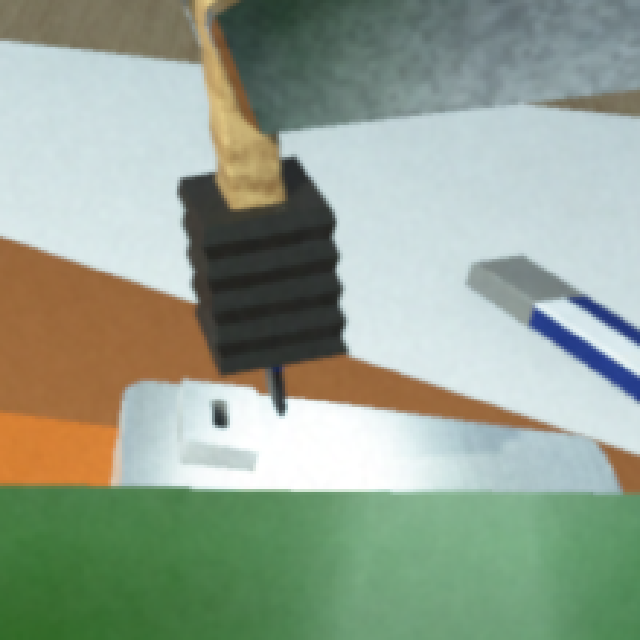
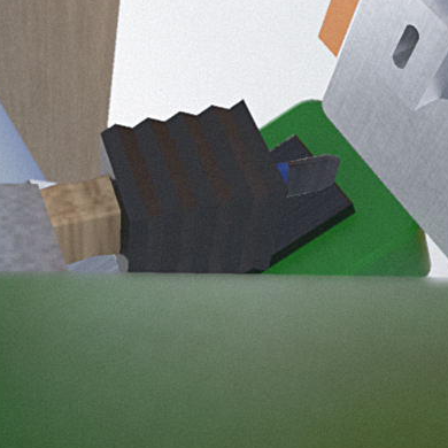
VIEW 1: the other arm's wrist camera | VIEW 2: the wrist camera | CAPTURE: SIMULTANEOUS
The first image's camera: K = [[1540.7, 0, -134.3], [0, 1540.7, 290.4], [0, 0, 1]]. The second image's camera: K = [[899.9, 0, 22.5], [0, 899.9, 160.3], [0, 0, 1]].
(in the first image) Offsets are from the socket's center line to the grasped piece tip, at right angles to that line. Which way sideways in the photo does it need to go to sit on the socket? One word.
left

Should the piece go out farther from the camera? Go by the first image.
Yes

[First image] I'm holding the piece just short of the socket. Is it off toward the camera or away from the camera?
It's off toward the camera.

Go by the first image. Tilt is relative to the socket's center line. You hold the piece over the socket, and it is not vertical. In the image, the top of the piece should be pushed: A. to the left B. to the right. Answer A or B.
B

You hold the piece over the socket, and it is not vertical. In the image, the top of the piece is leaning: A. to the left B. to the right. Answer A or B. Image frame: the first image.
A

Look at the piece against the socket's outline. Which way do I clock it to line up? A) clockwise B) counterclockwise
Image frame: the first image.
A
